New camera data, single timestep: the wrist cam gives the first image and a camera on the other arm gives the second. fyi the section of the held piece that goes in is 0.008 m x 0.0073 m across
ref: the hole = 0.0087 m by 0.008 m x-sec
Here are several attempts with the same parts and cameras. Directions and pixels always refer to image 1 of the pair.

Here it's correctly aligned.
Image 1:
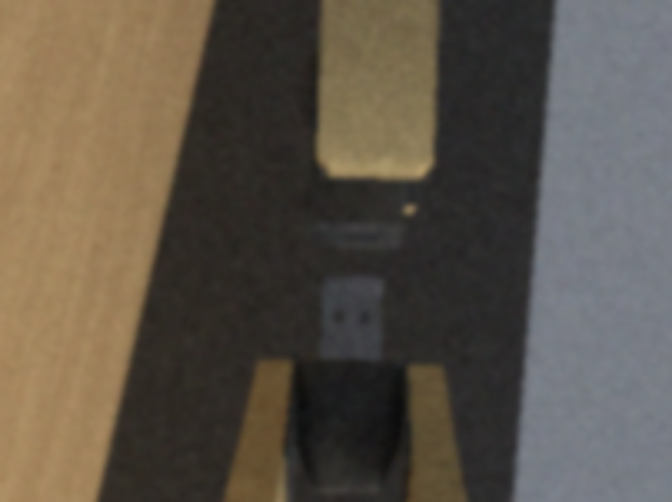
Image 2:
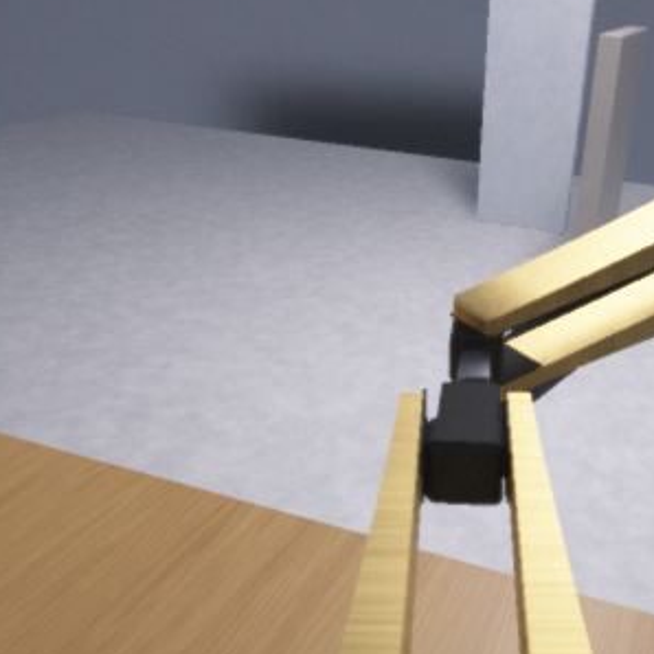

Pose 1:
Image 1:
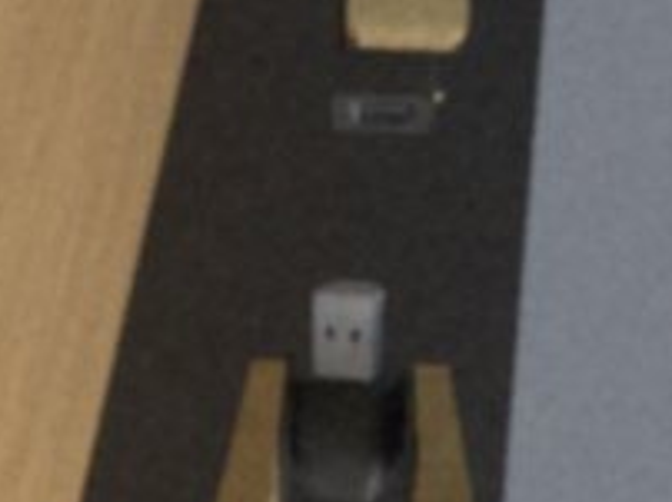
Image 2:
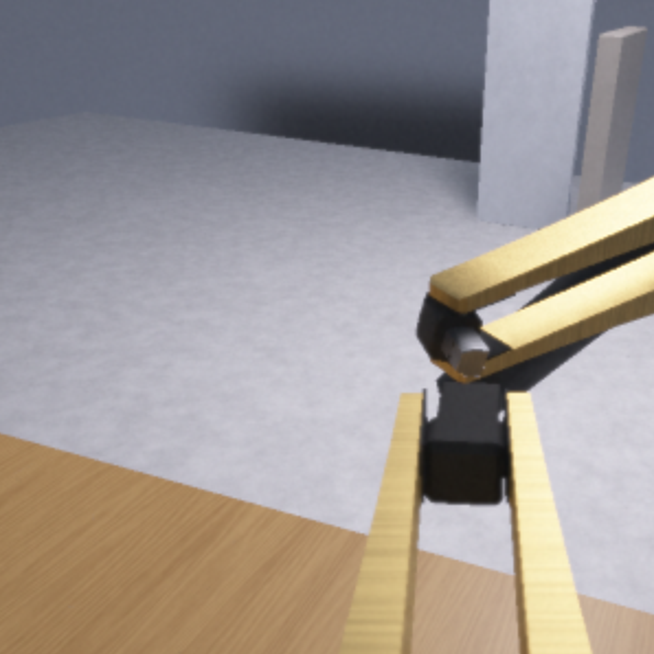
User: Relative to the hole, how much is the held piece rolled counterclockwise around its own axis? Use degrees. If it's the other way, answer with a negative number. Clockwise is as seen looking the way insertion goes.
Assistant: 18
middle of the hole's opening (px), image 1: (382, 114)
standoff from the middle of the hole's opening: 23.9 mm

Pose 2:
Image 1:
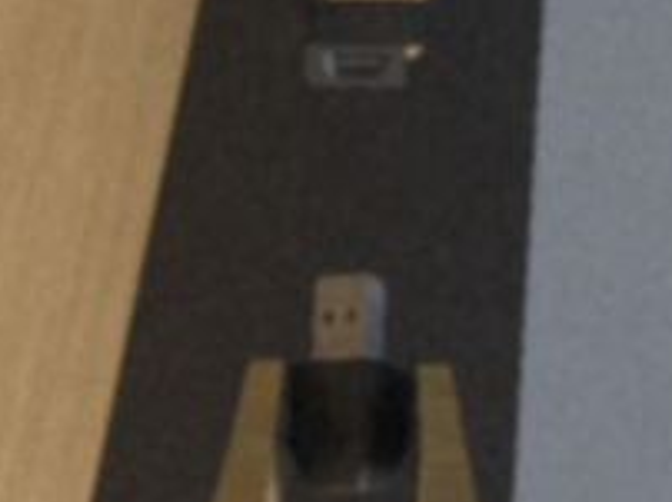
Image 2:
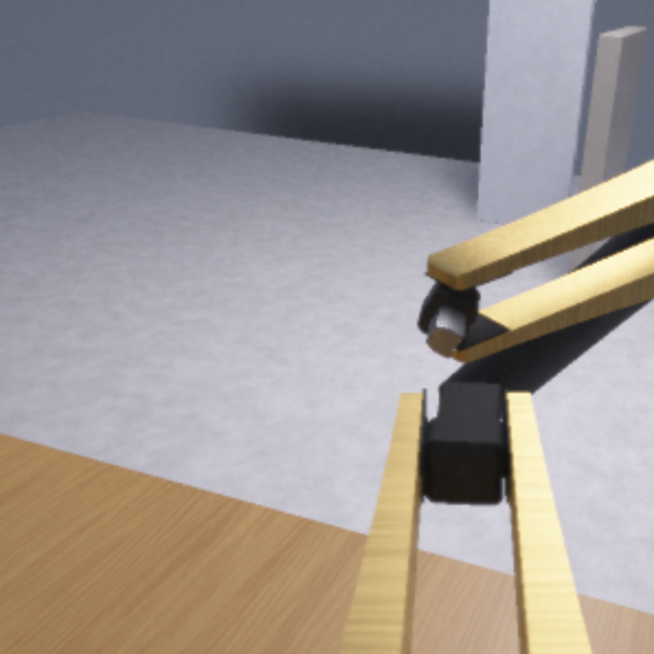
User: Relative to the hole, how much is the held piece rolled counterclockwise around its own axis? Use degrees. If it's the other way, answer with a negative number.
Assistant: 30
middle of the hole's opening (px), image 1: (356, 66)
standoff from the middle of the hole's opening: 27.9 mm

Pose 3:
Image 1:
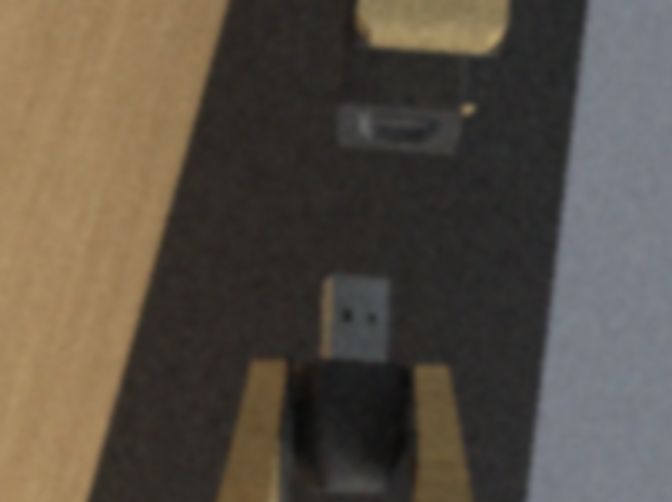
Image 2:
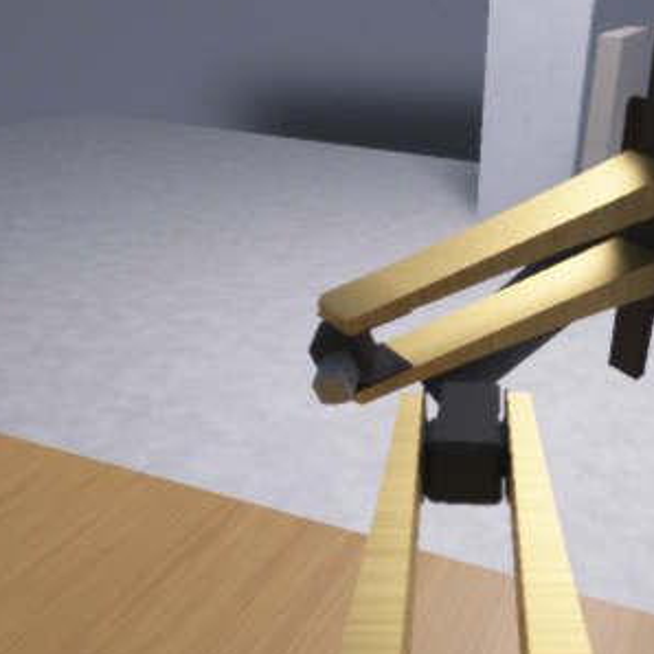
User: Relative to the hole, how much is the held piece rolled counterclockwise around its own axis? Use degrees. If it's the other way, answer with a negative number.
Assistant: -18
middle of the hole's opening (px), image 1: (397, 129)
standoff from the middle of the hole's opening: 9.7 mm

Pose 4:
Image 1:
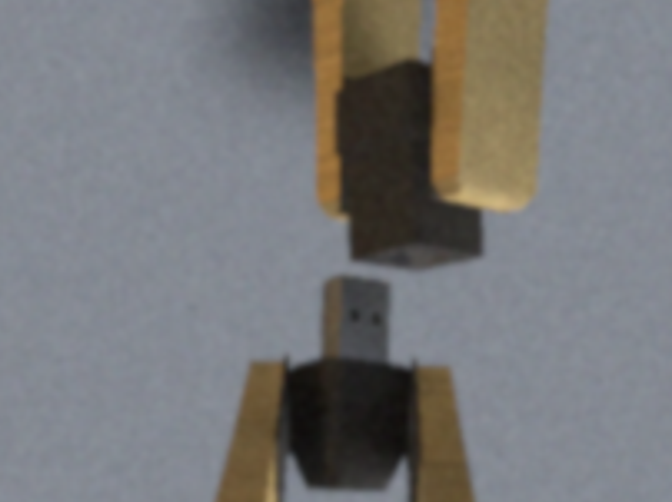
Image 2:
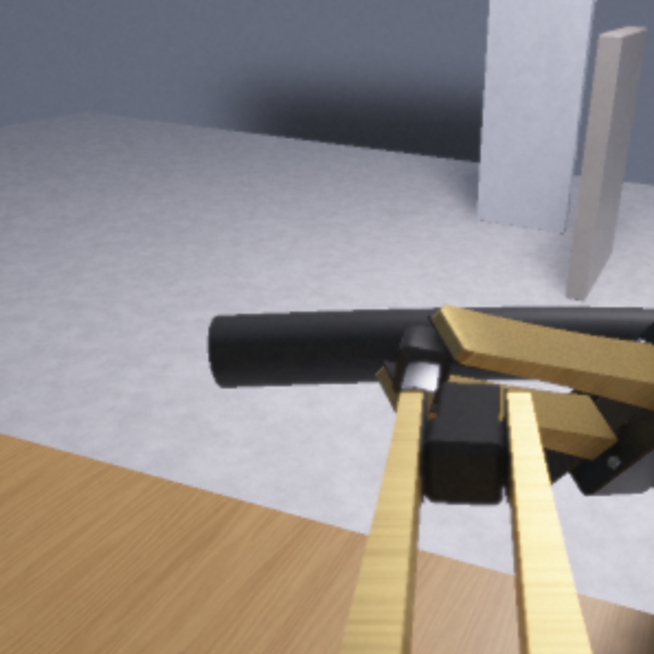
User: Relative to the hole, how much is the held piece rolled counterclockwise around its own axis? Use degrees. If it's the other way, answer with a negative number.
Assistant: 11
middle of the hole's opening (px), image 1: (416, 258)
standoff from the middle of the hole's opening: 1.2 mm
